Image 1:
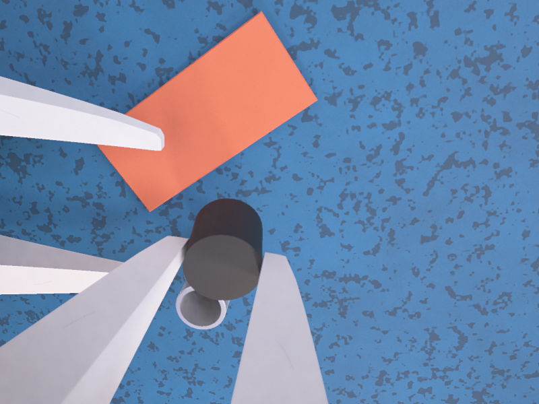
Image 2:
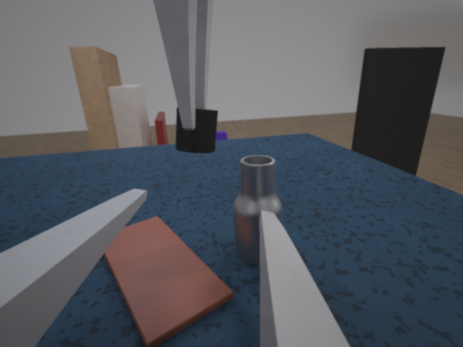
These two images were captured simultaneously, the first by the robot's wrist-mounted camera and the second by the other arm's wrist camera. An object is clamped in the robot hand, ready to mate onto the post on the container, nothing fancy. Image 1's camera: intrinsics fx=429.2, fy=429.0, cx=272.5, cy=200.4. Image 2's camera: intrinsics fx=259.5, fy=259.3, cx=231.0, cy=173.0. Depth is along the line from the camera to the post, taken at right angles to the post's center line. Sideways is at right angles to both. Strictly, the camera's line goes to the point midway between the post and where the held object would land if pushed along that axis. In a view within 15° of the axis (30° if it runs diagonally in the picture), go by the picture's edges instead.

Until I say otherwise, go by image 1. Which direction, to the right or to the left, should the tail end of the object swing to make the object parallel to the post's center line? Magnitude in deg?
Left, 8°

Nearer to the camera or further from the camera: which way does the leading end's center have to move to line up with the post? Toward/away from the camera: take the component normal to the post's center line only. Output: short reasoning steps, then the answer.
Image 1: leading end at (228, 228), post at (200, 308)
Image 2: leading end at (195, 149), post at (257, 160)
Let g be the gap along the axis, d the offset away from image 1's camera, and s the offset to the right in image 1
s ≈ -2.2 mm
In image 1 it looks -28.3 mm out along the axis: 0.59 g + 0.81 d + 0.01 s = -28.3
In image 2 it looks 6.4 mm out along the axis: 0.95 g - 0.08 d + 0.29 s = 6.4
Solving: g = 4.2 mm, d = -38.0 mm
Final answer: Further

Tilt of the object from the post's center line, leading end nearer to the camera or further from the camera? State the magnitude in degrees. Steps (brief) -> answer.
Leading end at (228, 228)
20 mm back along its center line: (223, 261)
If it were straight, that would be at (216, 254)
The difference has a component of 4.6 px further from the camera
At about 2.9 px/mm, that's 4.6 / 2.9 = 1.6 mm
Its tail end leans asin(1.6 / 20) = 5° that way, so its leading end points nearer to the camera
Final answer: Nearer, 5°

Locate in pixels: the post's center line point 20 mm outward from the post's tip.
(186, 341)

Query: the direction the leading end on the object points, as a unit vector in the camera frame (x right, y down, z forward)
[-0.02, -0.45, 0.89]

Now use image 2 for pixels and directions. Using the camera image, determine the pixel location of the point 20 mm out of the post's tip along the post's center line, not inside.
(257, 124)

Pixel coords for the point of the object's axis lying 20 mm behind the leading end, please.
(197, 115)

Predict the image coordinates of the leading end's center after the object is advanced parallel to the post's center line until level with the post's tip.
(195, 156)

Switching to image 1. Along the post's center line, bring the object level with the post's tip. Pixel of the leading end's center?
(230, 223)
